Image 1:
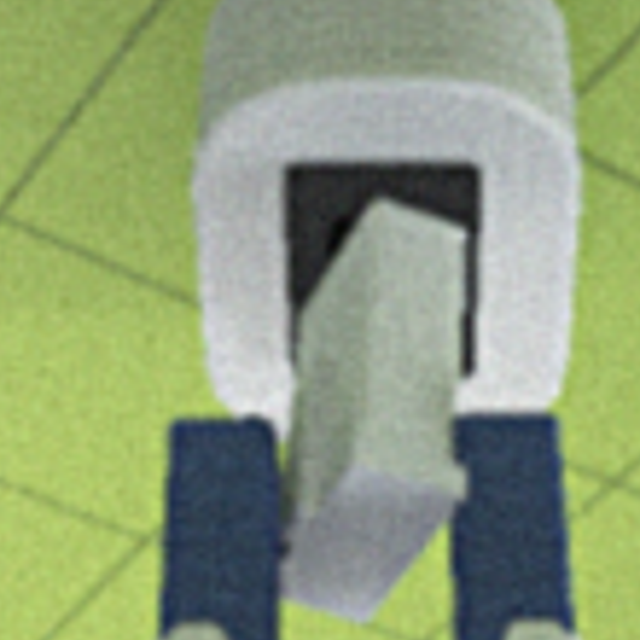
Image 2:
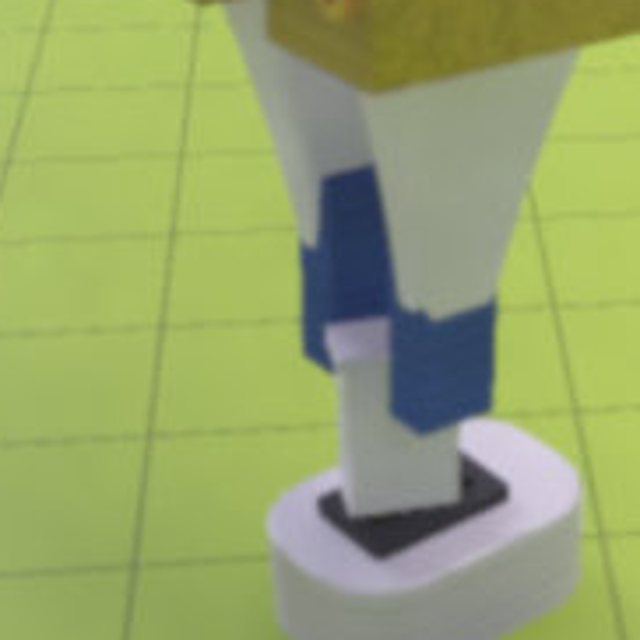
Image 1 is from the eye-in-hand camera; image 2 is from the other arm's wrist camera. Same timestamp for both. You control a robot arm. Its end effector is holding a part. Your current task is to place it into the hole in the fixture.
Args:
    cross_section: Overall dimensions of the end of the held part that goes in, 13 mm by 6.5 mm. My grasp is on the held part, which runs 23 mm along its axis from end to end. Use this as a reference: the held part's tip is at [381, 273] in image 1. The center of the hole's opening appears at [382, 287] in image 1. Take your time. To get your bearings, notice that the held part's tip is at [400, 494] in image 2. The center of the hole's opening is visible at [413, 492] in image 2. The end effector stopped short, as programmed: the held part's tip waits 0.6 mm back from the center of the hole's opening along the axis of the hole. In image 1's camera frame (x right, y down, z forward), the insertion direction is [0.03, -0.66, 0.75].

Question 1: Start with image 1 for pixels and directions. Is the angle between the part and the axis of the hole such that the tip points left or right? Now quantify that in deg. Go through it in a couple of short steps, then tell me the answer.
Tip at [381, 273]
20 mm back along its center line: [362, 513]
If it were straight, that would be at [379, 514]
The difference has a component of 16.7 px left
At about 16.67 px/mm, that's 16.7 / 16.67 = 1.0 mm
Its tail end leans asin(1.0 / 20) = 3° that way, so its tip points right
Final answer: 3° right
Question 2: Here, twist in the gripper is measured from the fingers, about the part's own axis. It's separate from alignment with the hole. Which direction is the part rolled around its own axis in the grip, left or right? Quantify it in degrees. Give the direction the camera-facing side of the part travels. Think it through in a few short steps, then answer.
Across its tip, its midline runs from [335, 258] to [425, 289]
Square in the fingers, that would run from [331, 272] to [430, 275]
So it's rolled about 24° right
Final answer: 24° right
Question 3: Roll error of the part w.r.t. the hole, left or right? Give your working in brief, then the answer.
Across its tip, its midline runs from [335, 258] to [425, 289]
Matched to the hole, that would run from [331, 272] to [430, 275]
So it's rolled about 24° right
Final answer: Right
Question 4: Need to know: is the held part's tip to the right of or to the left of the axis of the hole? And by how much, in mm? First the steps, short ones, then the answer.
Tip at [381, 273], hole at [382, 287]
Gap along the axis ≈ 0.6 mm
Pushed straight in, it lands at [381, 266]
Its miss has a component of 1.6 px left
Scale that way ≈ 15.03 px/mm
Offset = 1.6 / 15.03 = 0.1 mm
Final answer: 0.1 mm left
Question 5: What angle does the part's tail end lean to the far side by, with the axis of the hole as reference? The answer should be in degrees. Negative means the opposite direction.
0
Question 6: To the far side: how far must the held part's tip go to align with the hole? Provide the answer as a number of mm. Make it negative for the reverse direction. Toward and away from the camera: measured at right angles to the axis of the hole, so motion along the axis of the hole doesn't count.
2.0
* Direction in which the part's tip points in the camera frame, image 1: [0.08, -0.65, 0.75]
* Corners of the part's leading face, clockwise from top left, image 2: [339, 485], [448, 470], [460, 502], [350, 519]
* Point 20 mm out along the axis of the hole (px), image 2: [406, 347]
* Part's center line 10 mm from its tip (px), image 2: [398, 425]
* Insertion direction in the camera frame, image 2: [-0.02, 0.84, 0.54]
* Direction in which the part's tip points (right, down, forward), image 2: [-0.05, 0.82, 0.58]
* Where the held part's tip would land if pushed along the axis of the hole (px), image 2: [400, 498]
